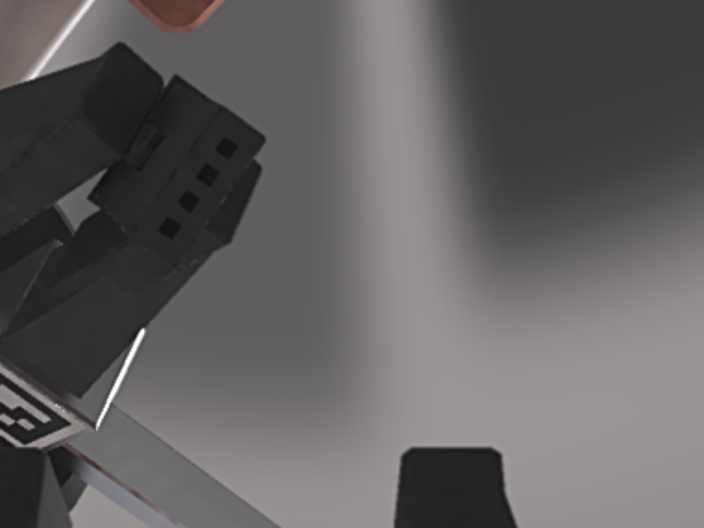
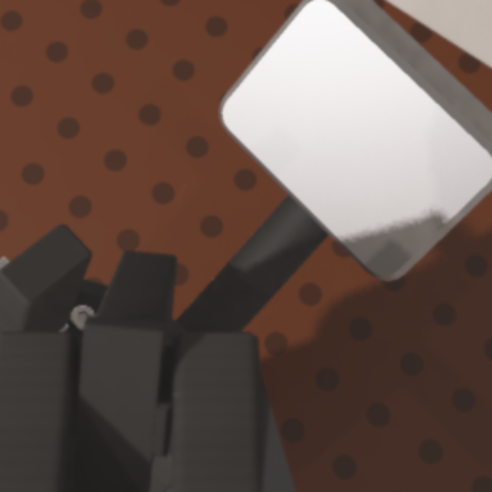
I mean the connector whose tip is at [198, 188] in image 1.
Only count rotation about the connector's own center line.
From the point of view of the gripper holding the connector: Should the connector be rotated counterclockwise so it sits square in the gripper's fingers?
Yes
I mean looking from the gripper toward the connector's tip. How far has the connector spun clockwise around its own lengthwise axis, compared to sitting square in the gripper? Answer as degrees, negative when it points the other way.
5
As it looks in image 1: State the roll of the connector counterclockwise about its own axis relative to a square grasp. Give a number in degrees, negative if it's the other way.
5
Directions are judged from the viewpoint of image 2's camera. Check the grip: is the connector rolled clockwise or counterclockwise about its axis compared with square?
Clockwise
